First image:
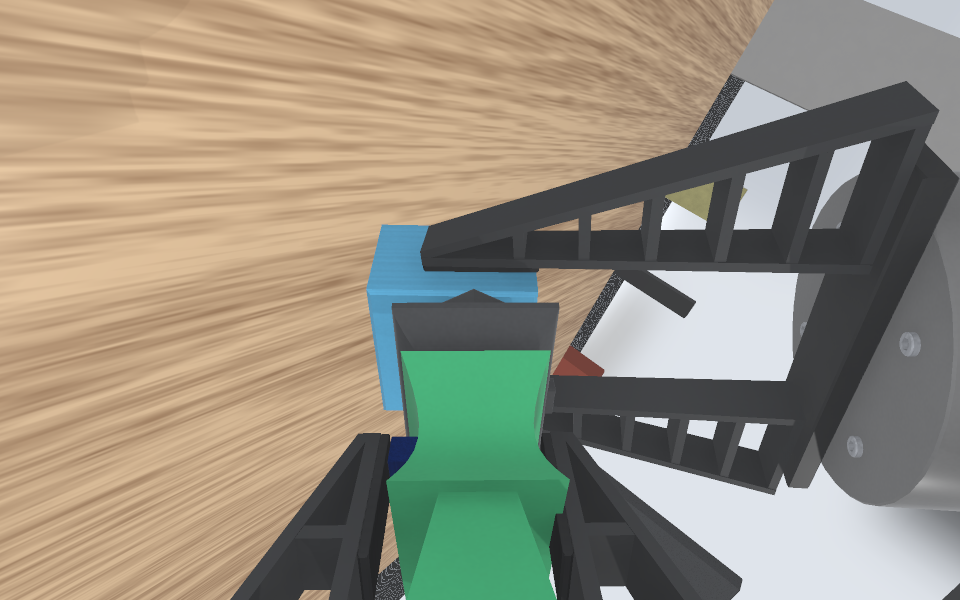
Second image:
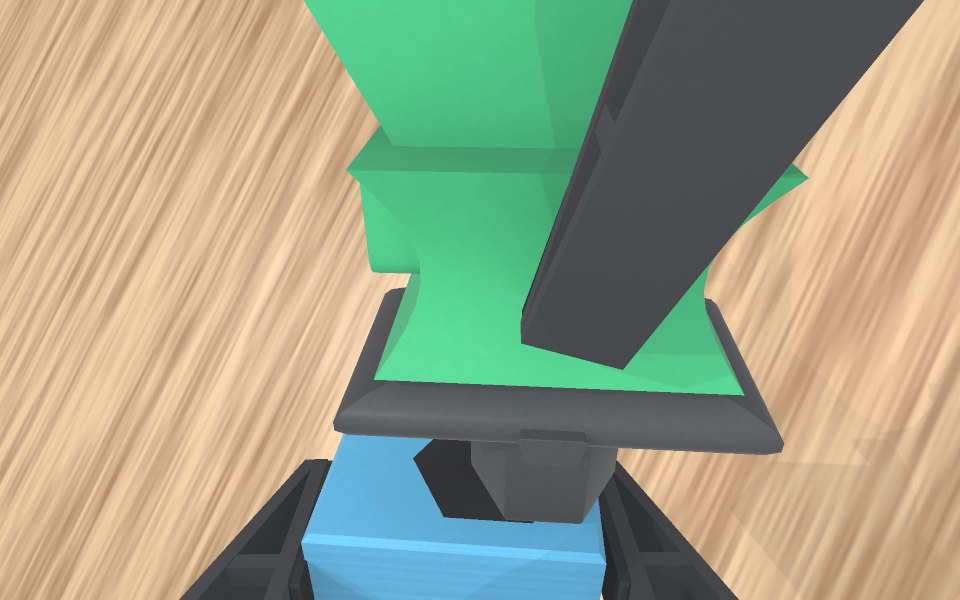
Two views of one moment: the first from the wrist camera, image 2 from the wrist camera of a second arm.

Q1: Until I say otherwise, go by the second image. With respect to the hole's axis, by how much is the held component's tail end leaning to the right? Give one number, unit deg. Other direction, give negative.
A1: -0.9
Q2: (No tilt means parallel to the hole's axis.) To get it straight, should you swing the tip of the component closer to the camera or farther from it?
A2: closer
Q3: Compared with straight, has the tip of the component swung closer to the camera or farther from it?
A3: farther
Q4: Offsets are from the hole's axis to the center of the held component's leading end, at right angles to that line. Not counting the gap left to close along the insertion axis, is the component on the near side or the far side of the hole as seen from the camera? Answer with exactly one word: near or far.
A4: near
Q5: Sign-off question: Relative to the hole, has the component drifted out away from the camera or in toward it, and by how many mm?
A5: In toward the camera, 1.7 mm
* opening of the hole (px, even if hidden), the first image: [465, 345]
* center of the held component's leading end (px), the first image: [473, 323]
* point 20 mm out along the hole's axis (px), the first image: [462, 410]
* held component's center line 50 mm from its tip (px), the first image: [476, 522]
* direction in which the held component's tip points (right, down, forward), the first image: [-0.02, -0.67, 0.75]
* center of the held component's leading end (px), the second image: [542, 472]
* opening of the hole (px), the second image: [492, 463]
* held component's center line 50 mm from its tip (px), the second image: [562, 172]
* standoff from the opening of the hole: 0.5 mm
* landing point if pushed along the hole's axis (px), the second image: [541, 474]
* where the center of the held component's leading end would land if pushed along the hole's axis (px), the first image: [473, 321]
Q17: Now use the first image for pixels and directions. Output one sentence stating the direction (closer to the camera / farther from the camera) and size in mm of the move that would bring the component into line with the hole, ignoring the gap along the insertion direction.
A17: Move it 8.1 mm farther from the camera.
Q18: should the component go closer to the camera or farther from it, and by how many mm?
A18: farther from the camera, 8.1 mm
